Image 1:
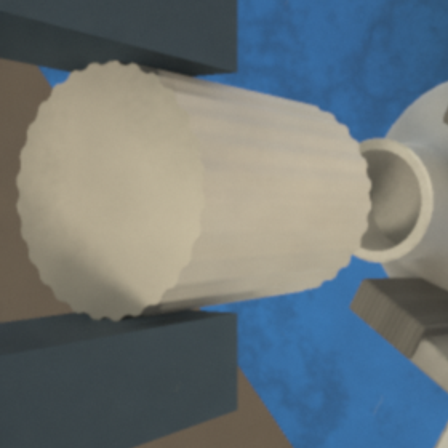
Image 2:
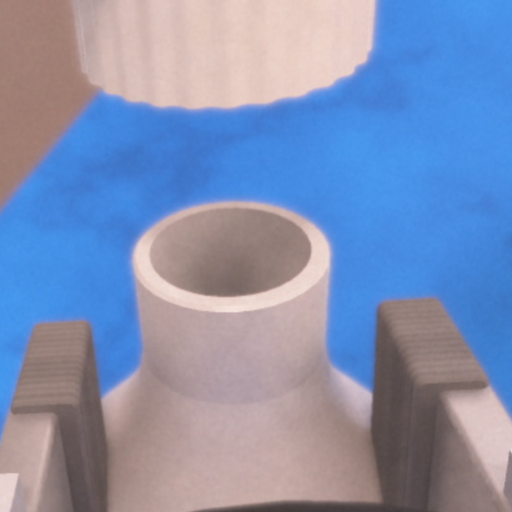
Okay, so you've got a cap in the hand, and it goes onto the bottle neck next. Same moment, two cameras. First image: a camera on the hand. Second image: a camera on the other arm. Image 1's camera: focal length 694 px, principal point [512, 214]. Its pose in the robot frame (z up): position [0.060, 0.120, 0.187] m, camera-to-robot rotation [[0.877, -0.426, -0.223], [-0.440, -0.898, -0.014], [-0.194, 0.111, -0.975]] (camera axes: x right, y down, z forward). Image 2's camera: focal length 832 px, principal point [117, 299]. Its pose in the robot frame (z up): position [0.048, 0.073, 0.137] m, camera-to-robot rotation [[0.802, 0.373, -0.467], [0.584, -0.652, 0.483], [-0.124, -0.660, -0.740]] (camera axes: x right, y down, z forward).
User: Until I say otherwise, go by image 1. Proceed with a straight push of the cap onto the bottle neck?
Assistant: Yes. It's lined up and straight, so slide it straight on.

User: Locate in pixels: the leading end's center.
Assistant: [290, 197]

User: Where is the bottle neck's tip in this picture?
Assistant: [376, 200]

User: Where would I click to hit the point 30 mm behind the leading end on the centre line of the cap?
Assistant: [113, 191]

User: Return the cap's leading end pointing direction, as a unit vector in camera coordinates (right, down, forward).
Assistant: [0.36, 0.00, 0.93]

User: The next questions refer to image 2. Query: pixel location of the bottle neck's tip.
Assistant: [229, 249]

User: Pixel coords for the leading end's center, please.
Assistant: [222, 48]

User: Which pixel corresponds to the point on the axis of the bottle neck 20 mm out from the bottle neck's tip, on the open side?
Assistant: [223, 86]

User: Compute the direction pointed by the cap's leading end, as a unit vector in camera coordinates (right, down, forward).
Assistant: [0.11, 0.80, 0.59]

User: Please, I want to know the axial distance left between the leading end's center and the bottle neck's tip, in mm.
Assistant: 23.9 mm

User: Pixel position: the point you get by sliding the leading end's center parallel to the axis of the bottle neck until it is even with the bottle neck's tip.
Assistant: [229, 249]

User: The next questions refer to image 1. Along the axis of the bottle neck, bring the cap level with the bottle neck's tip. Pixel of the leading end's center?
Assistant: [376, 200]
